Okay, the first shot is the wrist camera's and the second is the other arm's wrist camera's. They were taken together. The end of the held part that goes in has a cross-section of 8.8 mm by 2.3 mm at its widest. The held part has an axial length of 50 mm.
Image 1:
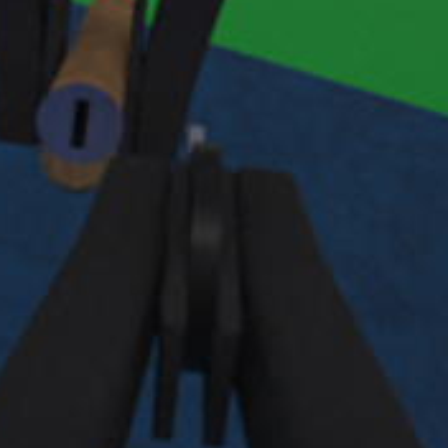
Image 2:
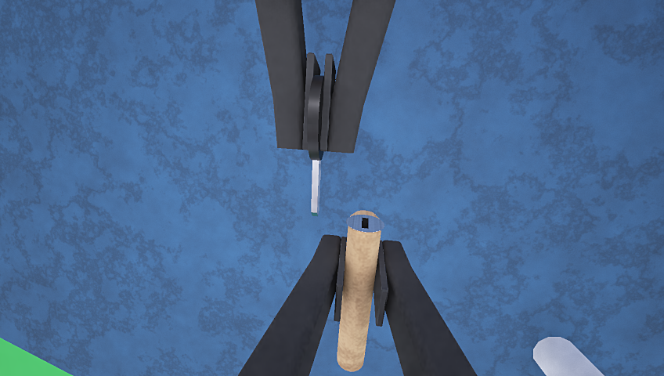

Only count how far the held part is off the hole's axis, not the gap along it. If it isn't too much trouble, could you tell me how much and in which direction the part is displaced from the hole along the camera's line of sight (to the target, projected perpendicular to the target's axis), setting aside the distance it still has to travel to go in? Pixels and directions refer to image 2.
1.4 mm away from the camera
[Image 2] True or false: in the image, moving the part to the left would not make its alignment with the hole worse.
False
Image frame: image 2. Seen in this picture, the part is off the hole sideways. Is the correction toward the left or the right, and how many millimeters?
Toward the right, 19.4 mm
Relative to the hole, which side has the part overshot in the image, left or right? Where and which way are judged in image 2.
Left
